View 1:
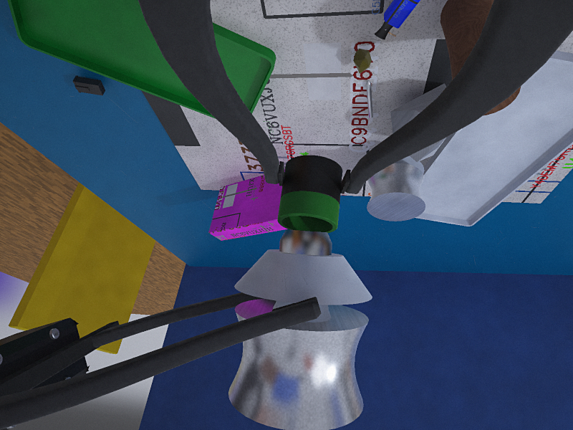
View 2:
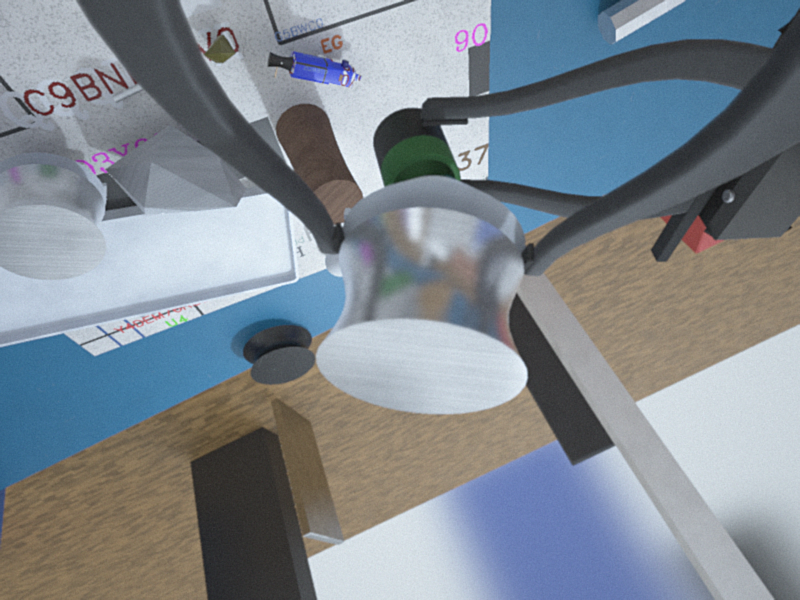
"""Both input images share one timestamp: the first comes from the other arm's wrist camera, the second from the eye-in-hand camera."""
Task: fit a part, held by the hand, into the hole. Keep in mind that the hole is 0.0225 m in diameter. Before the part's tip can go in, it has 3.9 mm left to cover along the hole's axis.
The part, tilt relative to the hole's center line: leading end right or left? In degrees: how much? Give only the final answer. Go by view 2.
18 degrees right
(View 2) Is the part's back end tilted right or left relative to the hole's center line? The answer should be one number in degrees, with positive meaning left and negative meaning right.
+18
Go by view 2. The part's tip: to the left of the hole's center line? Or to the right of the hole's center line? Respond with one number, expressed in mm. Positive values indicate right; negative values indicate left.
+3.6
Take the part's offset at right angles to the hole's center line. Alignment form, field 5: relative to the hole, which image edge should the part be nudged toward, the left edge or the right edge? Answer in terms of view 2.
Left edge
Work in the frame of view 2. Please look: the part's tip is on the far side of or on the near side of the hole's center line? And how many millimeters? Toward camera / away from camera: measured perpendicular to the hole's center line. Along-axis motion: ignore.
1.2 mm to the far side
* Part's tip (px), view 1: (306,230)
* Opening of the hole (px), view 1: (307,224)
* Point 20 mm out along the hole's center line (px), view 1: (301,269)
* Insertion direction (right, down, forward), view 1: [0.13, -0.93, 0.33]
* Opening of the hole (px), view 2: (423,186)
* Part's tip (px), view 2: (437,192)
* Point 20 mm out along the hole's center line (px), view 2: (437,227)
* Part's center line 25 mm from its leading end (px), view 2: (431,249)
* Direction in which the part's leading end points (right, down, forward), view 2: [0.11, -0.83, 0.55]
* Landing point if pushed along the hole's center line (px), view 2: (434,185)
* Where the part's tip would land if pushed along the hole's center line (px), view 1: (307,222)
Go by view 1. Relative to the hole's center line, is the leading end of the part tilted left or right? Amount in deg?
3 degrees left
